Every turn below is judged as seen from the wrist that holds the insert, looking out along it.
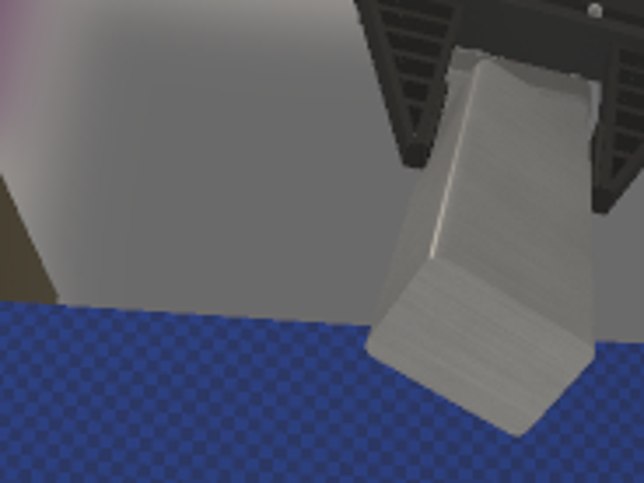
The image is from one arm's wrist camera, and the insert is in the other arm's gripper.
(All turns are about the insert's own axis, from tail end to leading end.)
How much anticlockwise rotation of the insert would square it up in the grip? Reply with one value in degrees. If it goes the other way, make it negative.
-20.1
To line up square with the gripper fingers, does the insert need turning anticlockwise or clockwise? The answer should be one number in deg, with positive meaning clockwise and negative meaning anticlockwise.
20.1
